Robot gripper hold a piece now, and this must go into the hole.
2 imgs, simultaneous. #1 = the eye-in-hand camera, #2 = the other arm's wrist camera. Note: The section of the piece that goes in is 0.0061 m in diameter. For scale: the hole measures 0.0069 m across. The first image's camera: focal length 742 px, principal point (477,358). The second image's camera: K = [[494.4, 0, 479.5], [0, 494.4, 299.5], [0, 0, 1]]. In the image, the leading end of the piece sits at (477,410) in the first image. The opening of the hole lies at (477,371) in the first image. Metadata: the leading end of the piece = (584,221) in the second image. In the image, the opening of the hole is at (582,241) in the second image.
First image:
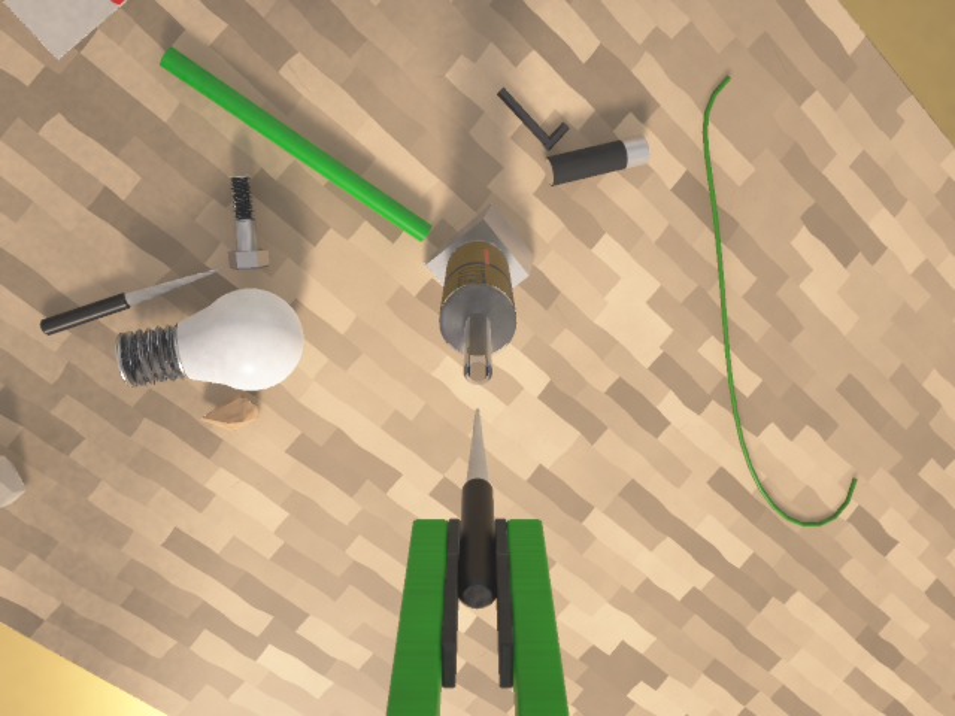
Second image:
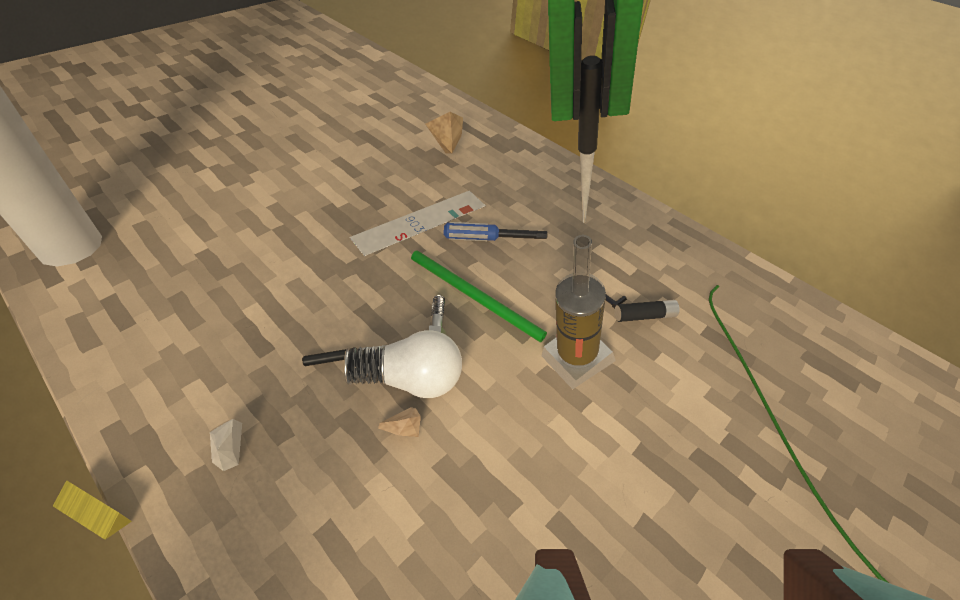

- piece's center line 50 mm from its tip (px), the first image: (477,501)
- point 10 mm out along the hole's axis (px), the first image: (477,384)
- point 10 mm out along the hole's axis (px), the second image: (583,229)
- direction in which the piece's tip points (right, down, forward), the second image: [0.15, 0.53, 0.83]
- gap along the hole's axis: 20.3 mm
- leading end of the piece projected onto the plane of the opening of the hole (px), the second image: (582,247)
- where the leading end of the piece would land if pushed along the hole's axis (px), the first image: (477,382)

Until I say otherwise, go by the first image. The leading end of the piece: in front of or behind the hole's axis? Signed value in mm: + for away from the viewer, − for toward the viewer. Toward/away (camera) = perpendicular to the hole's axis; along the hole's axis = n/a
4.0

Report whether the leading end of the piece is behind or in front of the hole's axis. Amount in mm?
behind, 4.0 mm

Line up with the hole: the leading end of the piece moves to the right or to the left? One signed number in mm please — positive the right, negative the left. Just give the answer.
0.1
